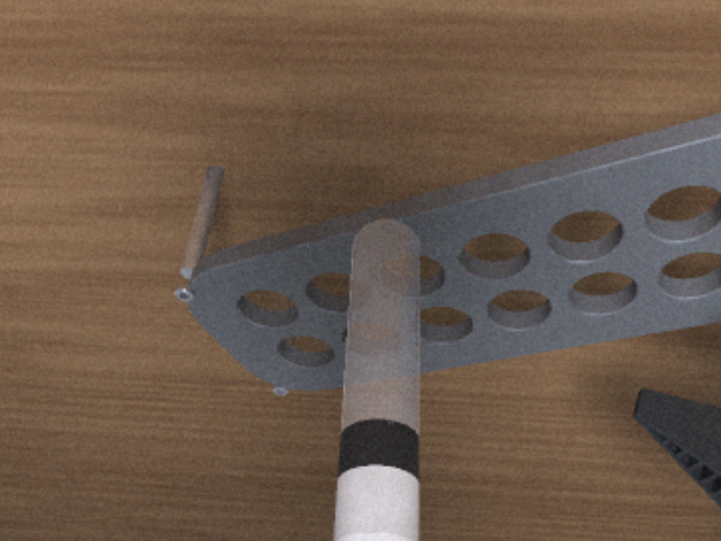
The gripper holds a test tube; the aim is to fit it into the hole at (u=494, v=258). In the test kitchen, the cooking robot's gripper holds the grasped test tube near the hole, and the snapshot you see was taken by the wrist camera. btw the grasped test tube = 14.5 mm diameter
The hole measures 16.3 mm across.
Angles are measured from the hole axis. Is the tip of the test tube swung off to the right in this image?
No.
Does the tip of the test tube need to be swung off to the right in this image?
Yes.
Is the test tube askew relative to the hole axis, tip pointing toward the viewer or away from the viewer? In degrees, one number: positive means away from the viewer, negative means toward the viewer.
2
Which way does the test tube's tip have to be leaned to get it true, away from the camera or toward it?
Toward
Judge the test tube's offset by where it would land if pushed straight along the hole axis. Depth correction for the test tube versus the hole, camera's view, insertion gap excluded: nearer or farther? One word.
farther
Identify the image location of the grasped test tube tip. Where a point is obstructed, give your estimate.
[386, 241]
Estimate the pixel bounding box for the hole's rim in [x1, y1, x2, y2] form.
[460, 234, 529, 281]
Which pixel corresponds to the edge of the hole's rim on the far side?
[491, 281]
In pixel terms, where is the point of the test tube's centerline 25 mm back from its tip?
[383, 334]
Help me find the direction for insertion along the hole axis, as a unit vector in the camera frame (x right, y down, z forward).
[0.09, -0.88, 0.46]
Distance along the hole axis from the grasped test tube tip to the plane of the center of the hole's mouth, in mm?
11 mm
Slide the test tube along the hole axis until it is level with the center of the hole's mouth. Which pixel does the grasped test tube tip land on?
[390, 202]
